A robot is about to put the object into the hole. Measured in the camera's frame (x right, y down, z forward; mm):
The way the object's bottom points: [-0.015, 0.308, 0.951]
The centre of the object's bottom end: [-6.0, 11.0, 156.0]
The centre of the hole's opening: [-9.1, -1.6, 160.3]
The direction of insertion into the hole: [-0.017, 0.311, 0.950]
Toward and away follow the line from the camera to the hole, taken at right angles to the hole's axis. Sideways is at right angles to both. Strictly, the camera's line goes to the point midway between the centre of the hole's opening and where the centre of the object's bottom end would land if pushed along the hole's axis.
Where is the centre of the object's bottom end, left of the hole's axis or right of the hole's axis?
Right
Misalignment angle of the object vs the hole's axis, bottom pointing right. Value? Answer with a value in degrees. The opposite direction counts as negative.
0.1
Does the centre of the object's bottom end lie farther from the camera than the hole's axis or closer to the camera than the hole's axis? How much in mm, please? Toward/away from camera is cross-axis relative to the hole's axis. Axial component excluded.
Closer, 13.6 mm
